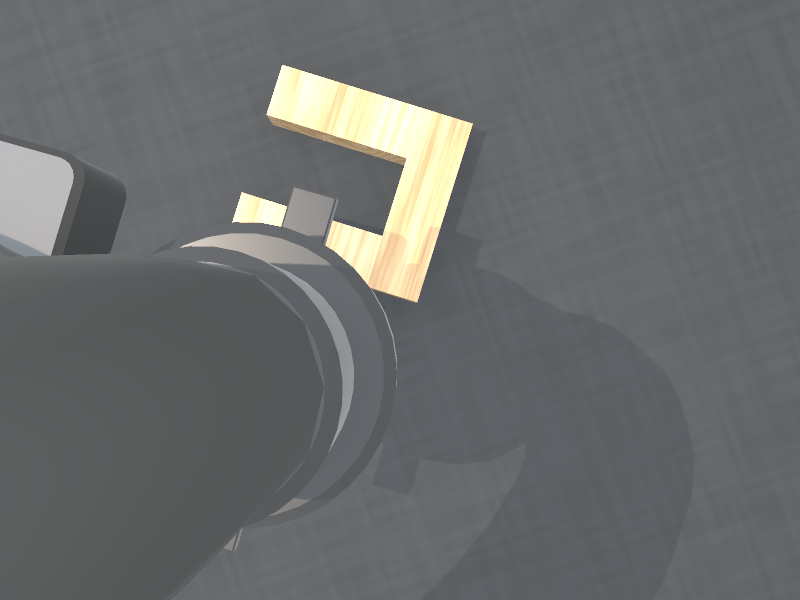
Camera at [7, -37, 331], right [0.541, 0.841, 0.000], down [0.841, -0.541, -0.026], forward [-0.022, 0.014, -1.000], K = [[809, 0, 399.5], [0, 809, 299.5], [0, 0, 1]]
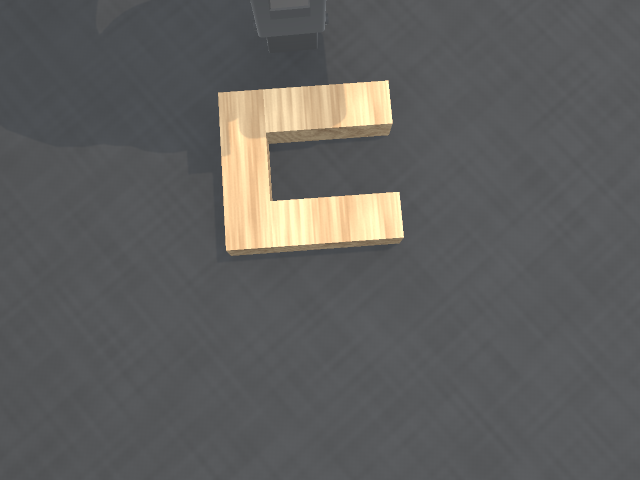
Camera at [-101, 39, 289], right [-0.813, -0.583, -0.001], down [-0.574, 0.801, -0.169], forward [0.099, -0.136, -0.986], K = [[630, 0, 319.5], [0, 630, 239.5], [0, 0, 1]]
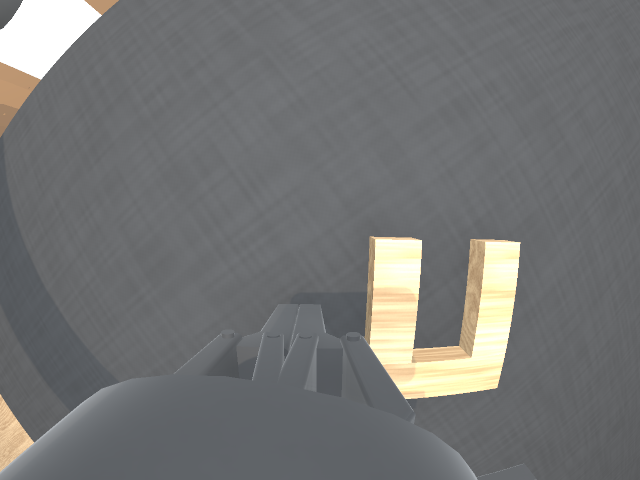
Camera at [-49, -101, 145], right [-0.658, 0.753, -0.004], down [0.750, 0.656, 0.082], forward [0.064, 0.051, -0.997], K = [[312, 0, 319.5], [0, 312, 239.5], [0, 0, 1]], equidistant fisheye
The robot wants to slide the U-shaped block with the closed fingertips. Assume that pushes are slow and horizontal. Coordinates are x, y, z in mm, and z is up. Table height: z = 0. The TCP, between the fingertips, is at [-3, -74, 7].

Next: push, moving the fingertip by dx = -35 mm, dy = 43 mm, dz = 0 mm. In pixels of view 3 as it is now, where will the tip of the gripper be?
[414, 329]

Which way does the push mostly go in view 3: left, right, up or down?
right

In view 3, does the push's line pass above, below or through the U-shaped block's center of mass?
Through it

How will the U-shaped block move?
It slides along with almost no turn.
